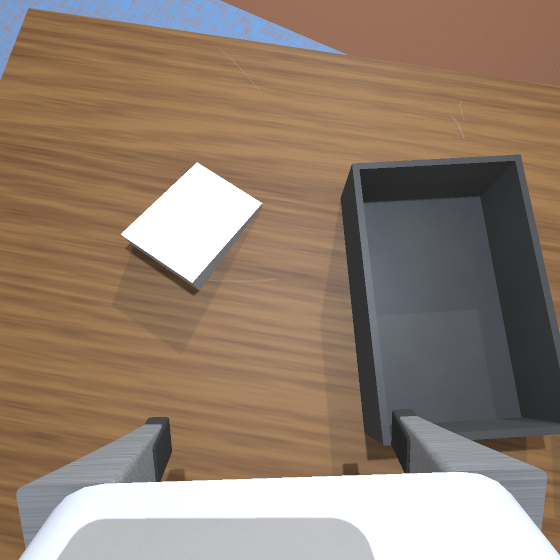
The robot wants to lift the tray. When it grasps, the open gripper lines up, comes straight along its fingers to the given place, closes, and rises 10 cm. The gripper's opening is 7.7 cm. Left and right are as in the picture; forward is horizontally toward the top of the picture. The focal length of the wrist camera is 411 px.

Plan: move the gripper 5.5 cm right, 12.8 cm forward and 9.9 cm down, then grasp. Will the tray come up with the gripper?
Yes

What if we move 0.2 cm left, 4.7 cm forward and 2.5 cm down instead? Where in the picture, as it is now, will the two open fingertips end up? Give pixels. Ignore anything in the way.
[188, 311] and [365, 306]

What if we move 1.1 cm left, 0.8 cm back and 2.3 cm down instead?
[156, 449] and [349, 443]

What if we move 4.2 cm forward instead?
[178, 316] and [384, 309]

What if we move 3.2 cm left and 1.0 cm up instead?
[62, 437] and [299, 429]

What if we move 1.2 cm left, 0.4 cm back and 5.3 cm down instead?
[173, 429] and [336, 424]

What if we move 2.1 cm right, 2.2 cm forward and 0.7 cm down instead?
[236, 372] and [438, 365]

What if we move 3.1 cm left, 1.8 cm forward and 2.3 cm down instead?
[112, 382] and [298, 376]
